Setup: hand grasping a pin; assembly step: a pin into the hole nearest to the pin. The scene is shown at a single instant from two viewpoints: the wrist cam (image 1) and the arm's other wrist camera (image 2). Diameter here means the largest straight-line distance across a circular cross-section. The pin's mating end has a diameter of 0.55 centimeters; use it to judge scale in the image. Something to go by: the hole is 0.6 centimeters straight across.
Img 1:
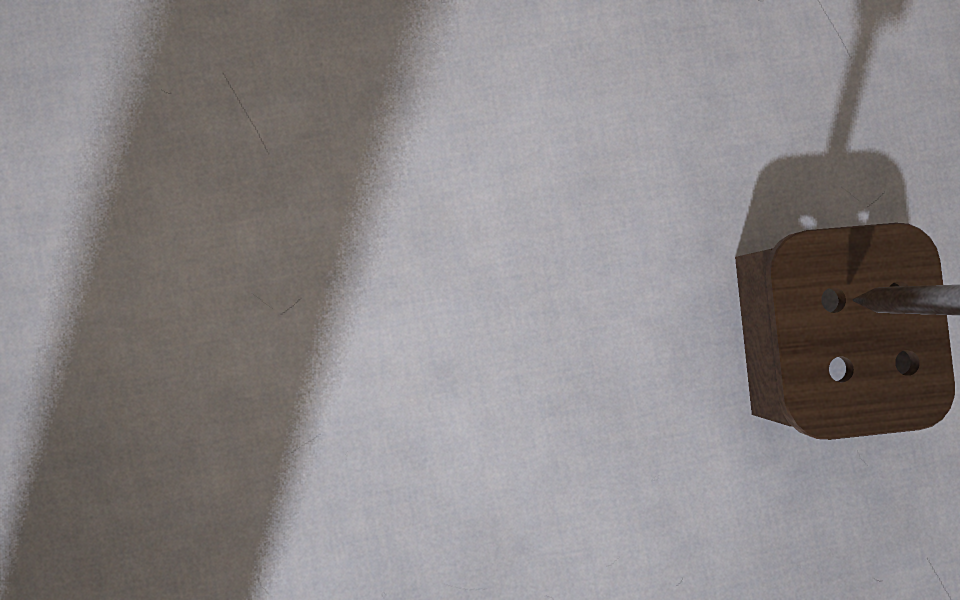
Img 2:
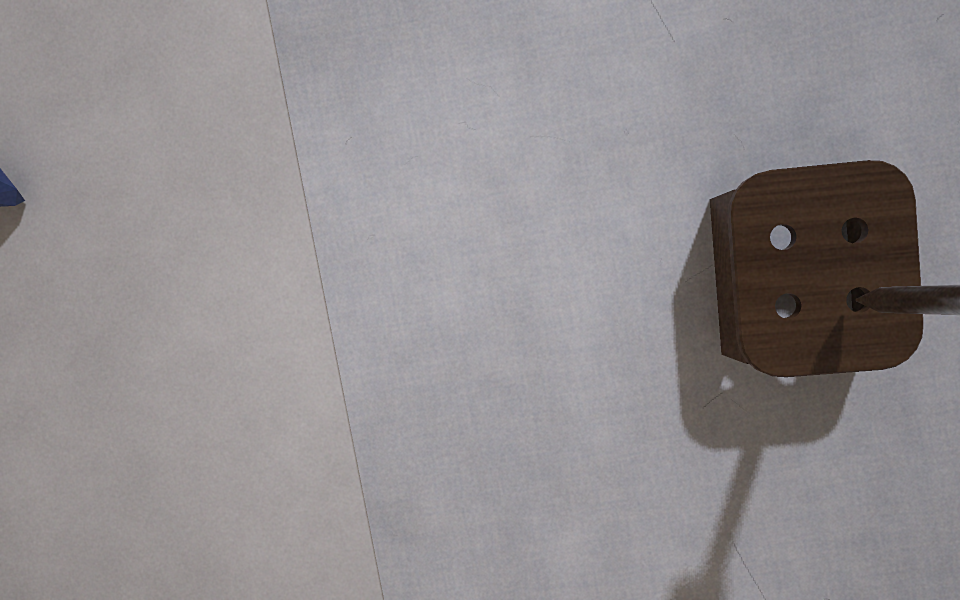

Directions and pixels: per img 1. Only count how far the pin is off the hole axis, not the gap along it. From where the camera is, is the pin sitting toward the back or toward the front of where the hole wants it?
back
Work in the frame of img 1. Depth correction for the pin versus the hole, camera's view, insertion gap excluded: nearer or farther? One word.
nearer
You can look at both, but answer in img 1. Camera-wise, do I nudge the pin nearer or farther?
nearer
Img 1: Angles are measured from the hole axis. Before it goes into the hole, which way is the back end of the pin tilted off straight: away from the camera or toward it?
The back end is tilted 3° toward the camera.
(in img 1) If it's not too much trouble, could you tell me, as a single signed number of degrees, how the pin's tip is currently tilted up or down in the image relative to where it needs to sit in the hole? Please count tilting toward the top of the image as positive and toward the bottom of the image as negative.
+2°
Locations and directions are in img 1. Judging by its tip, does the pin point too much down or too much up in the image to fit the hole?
up
